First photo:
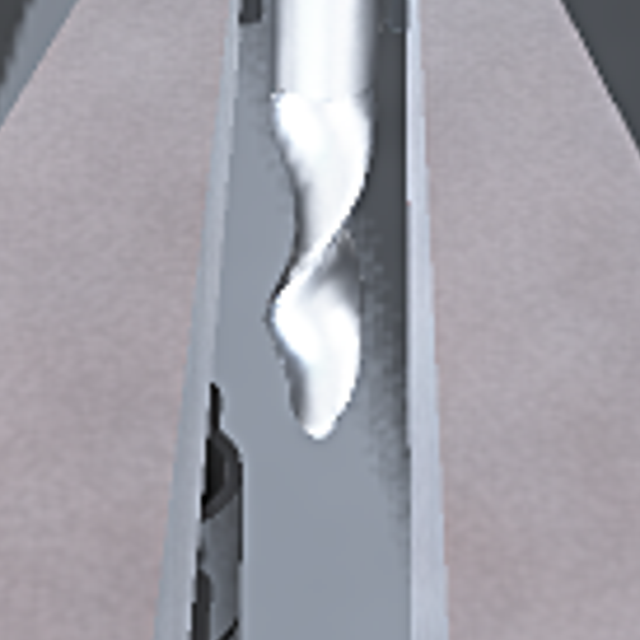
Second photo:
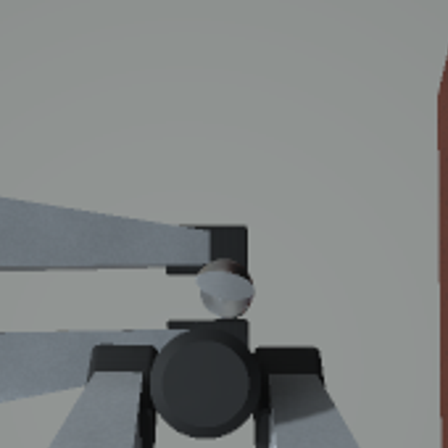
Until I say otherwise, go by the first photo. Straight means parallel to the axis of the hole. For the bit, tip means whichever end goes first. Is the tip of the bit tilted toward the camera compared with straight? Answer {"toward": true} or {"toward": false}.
{"toward": true}
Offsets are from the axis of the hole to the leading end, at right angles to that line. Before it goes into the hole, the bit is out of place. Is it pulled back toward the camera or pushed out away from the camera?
Pushed out
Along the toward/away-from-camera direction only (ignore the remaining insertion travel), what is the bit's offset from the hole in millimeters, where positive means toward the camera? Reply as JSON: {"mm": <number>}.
{"mm": -3}
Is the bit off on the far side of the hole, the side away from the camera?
Yes
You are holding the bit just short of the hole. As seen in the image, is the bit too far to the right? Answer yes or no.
Yes
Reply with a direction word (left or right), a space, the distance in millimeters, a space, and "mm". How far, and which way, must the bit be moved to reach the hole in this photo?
left 15 mm
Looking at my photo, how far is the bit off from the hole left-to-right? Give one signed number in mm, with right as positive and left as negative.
+15 mm
